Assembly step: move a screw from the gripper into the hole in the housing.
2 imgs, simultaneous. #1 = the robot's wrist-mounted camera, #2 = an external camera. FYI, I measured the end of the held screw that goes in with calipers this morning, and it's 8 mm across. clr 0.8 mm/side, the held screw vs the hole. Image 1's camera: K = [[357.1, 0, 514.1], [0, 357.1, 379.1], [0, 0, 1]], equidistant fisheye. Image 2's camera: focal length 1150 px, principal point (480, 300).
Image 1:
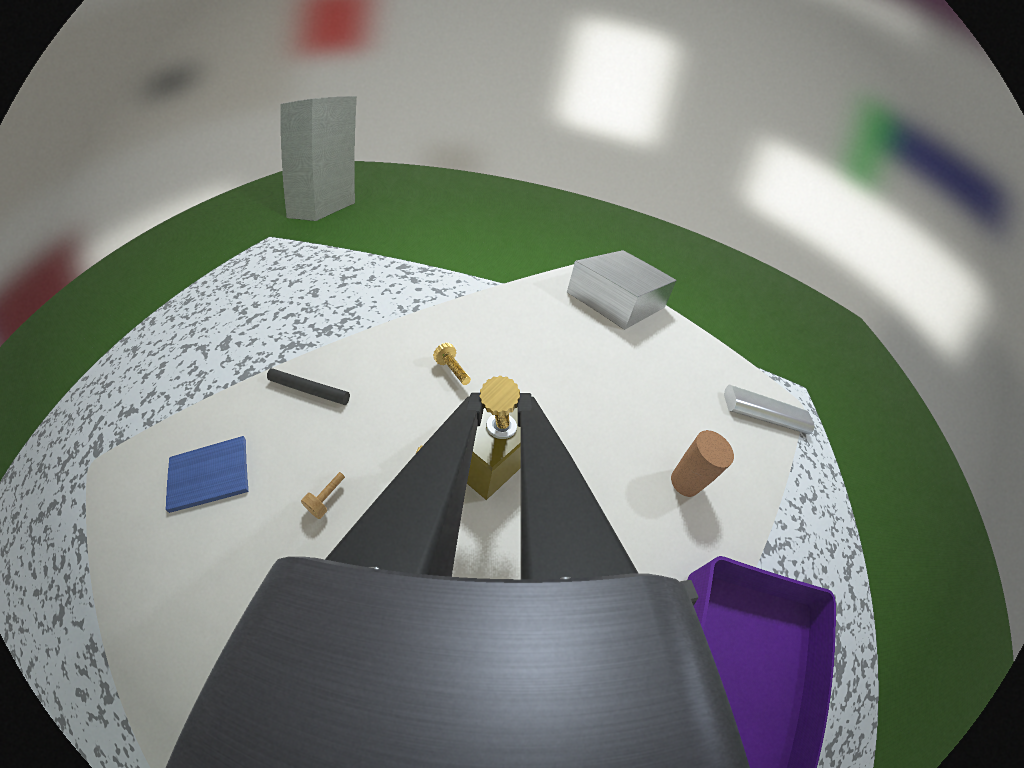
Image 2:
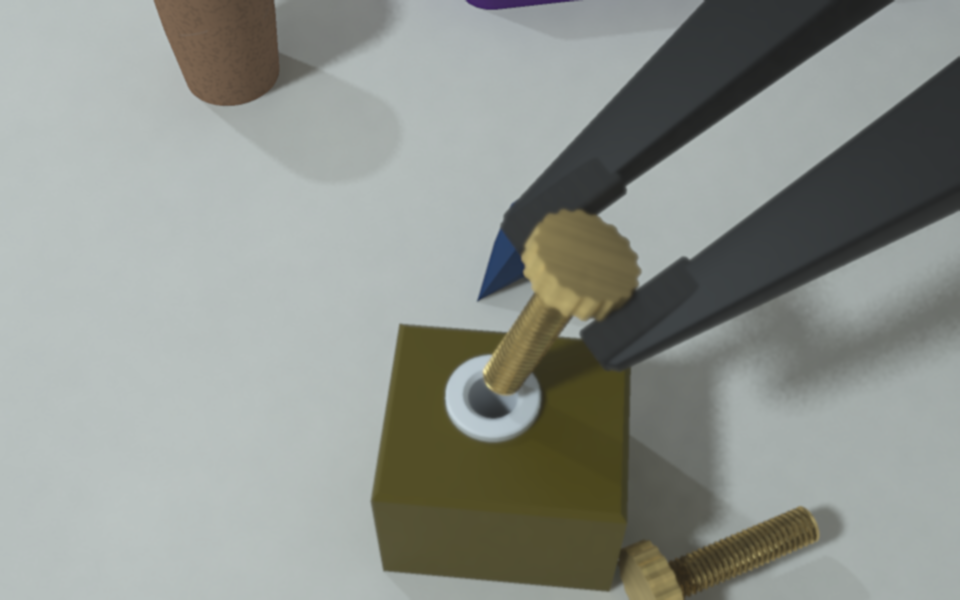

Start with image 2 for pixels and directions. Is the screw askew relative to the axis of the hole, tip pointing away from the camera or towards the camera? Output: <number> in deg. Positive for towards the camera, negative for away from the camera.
4
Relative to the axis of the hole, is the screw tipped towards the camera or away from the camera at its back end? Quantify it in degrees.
4° away
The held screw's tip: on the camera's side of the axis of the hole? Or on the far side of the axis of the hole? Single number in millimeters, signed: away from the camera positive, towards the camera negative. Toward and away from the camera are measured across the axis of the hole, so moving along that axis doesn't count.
1.3
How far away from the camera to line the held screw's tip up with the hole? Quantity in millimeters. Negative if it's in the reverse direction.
-1.3
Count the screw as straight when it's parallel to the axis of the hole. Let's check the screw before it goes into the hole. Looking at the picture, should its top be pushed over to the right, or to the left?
Left
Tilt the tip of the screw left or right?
Right
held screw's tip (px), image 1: (502, 423)
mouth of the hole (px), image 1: (501, 424)
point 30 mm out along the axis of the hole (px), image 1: (509, 388)
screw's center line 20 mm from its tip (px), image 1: (501, 409)
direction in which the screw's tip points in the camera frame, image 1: [0.01, 0.47, 0.88]
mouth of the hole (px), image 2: (493, 394)
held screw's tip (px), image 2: (501, 378)
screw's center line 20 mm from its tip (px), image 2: (543, 318)
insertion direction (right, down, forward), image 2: [0.00, 0.57, 0.82]
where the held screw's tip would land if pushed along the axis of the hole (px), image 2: (501, 388)
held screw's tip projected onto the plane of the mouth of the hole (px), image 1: (501, 427)
